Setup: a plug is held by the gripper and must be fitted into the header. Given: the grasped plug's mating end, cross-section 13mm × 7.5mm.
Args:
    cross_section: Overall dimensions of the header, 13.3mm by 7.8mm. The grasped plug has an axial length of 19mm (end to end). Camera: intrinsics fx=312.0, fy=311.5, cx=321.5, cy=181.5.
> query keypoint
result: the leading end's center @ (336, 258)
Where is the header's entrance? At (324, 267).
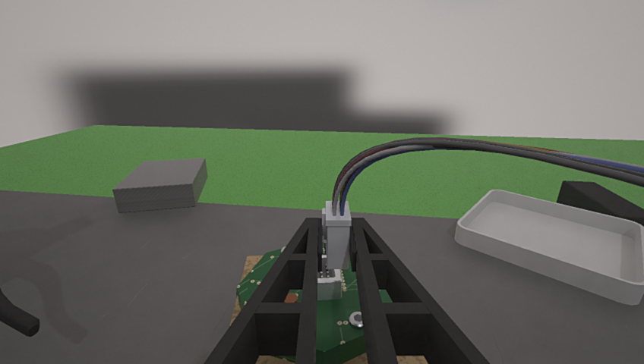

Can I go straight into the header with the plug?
Not yet. Turn the plug 5 degrees counterclockwise, as seen from its tail end. Move the plug 0.0048 m left and 0.0114 m away from the camera. Then push it straight in.
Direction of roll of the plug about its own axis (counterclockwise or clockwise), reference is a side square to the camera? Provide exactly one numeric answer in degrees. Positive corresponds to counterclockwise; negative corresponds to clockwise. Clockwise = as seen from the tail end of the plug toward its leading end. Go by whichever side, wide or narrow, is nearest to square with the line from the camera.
3
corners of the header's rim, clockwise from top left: (313, 258), (332, 257), (335, 277), (315, 278)
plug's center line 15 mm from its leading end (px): (337, 221)
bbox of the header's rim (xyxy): [313, 257, 335, 278]
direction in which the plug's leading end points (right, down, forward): [0.00, 0.93, 0.36]
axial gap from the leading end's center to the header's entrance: 0.0124 m
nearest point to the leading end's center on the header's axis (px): (324, 240)
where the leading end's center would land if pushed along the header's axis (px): (336, 286)
